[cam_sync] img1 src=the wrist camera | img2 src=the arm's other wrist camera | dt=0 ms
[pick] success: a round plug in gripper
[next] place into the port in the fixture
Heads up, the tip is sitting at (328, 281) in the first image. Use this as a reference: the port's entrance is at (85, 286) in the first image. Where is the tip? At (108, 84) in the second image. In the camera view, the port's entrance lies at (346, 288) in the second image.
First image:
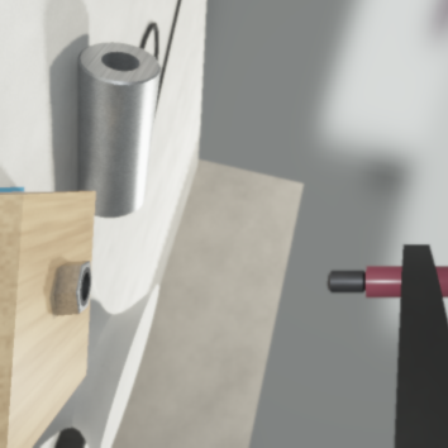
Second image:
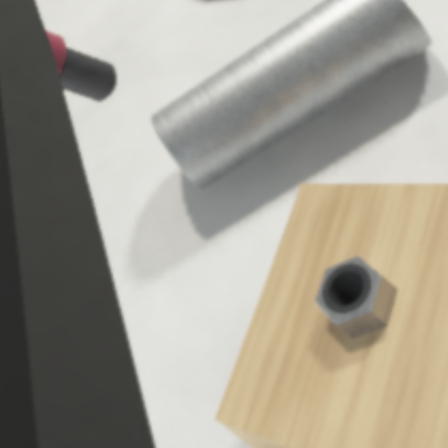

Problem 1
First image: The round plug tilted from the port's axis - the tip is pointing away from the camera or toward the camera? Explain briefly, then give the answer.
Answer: If it were straight, the round plug would be seen about 102° from end-on
It's seen about 82° from end-on
Its tail end leans 102 - 82 = 20° toward the camera, so its tip points away from the camera
Final answer: away
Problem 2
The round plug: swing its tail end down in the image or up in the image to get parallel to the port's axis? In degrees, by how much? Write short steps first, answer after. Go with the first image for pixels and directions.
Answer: Tip at (328, 281)
30 mm back along its center line: (410, 281)
If it were straight, that would be at (404, 275)
The difference has a component of 5.6 px down in the image
At about 2.74 px/mm, that's 5.6 / 2.74 = 2.0 mm
Its tail end leans asin(2.0 / 30) = 4° that way, so its tip points up in the image
Final answer: up, 4°
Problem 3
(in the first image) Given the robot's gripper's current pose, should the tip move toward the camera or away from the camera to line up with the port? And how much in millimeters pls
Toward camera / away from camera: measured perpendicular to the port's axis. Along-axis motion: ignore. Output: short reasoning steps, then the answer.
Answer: The first image: tip at (328, 281), port at (85, 286)
The second image: tip at (108, 84), port at (346, 288)
Let g be the gap along the axis, d the offset away from the first image's camera, and s the offset downward in the first image
s ≈ 4.0 mm
In the first image it looks 74.6 mm out along the axis: 0.97 g + 0.23 d = 74.6
In the second image it looks -0.2 mm across the axis (down is positive): -0.96 d - 0.29 s = -0.2
Solving: g = 77.1 mm, d = -1.0 mm
Final answer: away, 1.0 mm
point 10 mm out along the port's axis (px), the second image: (316, 263)
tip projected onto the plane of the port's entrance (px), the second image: (358, 297)
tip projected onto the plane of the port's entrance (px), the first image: (83, 300)
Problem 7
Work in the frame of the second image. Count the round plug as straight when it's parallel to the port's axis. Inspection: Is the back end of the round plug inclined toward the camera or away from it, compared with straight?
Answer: The back end is inclined 10° toward the camera.
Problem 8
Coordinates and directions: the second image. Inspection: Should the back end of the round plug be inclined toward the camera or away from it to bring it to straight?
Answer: The back end should be inclined 10° away from the camera.
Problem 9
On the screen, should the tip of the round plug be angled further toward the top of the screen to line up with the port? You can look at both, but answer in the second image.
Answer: No
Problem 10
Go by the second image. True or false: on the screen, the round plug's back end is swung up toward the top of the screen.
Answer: False
